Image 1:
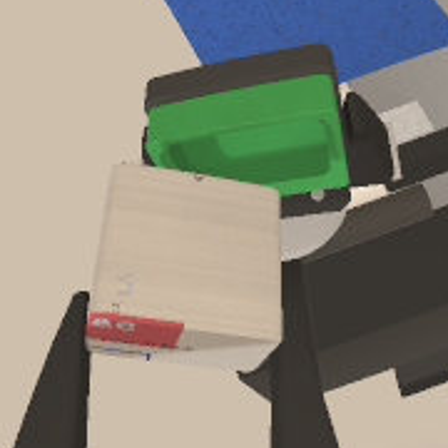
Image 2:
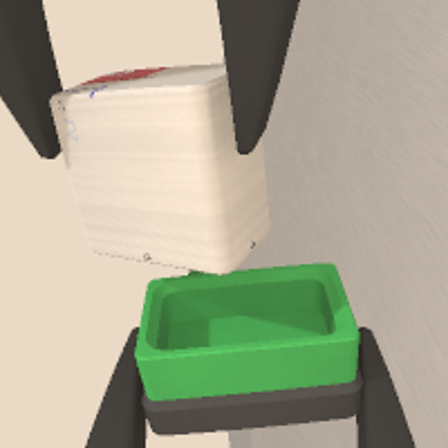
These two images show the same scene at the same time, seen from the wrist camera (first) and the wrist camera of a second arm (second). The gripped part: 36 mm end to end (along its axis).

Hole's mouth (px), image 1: (252, 165)
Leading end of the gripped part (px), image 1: (190, 199)
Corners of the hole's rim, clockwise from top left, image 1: (163, 152), (322, 122), (334, 180), (192, 202)
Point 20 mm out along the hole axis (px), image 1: (254, 233)
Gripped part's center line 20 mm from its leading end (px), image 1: (184, 277)
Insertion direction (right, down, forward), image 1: [0.02, -0.91, 0.41]
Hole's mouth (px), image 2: (243, 305)
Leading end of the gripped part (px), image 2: (177, 240)
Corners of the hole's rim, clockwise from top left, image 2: (162, 285), (321, 270), (339, 327), (153, 345)
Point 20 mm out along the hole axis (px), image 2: (235, 222)
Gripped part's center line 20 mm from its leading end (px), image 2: (160, 153)
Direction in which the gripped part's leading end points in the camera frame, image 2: [0.08, 0.77, 0.64]
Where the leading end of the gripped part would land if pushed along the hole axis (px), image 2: (186, 290)
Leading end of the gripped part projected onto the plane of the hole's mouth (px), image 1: (191, 155)
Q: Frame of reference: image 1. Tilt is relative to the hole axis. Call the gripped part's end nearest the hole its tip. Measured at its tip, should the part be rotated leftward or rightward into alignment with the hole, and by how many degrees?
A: Leftward, 1.8°
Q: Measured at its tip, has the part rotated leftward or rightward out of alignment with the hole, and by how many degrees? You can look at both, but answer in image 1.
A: Rightward, 1.8°
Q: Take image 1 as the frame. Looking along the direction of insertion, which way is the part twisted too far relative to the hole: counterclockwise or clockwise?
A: clockwise
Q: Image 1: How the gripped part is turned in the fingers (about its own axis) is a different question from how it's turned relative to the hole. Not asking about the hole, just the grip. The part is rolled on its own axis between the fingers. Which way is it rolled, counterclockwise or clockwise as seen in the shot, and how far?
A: Clockwise, 11.6°
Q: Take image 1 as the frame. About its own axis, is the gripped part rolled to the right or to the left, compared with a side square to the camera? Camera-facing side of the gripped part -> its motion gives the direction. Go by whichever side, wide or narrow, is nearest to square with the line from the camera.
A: Right
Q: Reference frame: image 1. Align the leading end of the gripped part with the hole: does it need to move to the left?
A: No
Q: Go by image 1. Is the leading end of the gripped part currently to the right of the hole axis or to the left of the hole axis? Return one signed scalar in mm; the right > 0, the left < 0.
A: -14.5
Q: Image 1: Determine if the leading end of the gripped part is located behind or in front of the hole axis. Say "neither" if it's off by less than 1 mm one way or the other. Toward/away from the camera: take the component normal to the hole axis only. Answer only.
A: In front
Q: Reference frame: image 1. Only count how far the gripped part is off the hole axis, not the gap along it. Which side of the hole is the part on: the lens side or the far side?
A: the lens side
